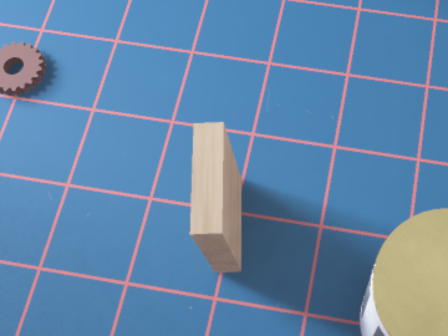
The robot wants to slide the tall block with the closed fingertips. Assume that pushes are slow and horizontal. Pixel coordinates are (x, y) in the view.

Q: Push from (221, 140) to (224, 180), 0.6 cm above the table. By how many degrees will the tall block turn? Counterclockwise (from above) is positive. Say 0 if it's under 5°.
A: 0
